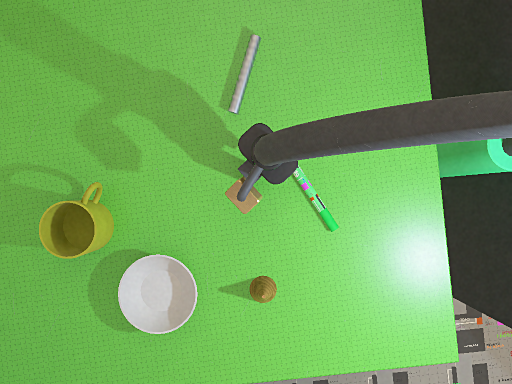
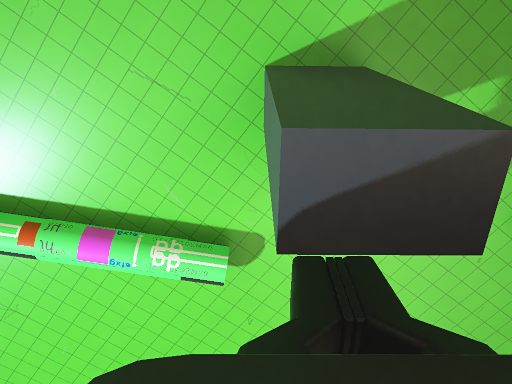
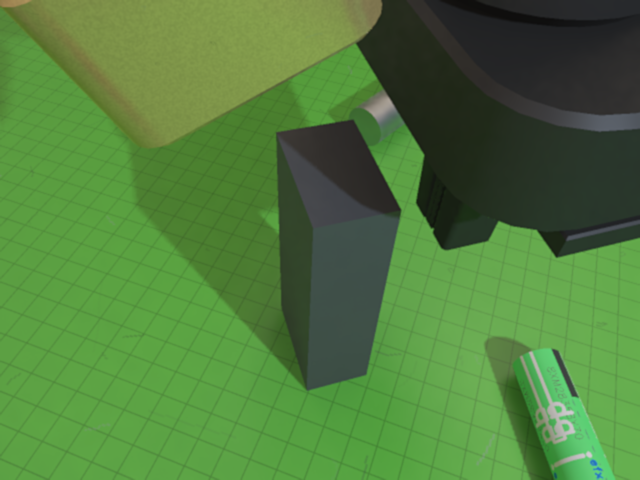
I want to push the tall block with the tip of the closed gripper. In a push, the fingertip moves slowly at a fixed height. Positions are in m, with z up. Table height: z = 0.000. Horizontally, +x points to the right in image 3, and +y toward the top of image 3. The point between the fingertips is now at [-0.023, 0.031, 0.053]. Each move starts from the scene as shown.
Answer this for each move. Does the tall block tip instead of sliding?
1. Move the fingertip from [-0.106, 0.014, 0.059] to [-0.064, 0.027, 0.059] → Yes
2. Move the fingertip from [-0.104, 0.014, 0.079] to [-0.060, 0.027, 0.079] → Yes
